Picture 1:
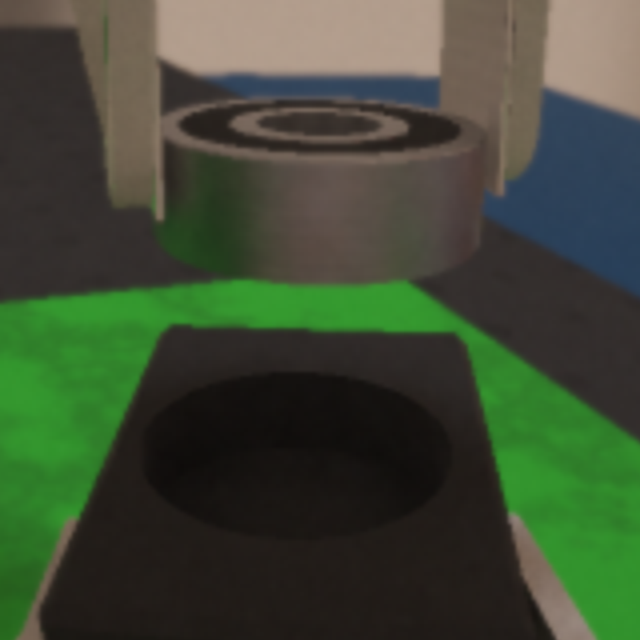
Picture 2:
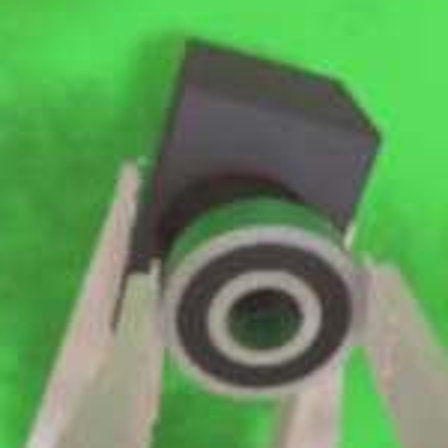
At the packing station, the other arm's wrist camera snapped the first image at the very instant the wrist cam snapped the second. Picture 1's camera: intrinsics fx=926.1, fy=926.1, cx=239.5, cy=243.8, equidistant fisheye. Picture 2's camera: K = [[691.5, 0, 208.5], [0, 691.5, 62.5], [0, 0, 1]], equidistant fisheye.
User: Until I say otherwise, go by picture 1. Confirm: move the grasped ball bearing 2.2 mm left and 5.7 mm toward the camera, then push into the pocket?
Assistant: Yes. It's already straight, so go ahead.
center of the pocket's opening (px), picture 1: [296, 444]
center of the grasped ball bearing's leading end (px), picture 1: [317, 229]
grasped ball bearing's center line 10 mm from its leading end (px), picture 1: [319, 149]
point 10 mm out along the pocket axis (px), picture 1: [297, 375]
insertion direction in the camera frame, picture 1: [0.01, 0.94, 0.34]
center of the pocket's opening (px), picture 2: [236, 247]
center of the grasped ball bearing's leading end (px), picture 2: [258, 286]
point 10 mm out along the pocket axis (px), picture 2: [238, 267]
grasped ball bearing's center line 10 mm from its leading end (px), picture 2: [263, 311]
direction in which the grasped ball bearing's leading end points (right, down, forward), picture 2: [-0.02, -0.20, 0.98]
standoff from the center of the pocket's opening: 27.2 mm
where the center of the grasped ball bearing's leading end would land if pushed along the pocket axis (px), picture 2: [251, 229]
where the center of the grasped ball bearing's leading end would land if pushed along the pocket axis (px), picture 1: [313, 421]
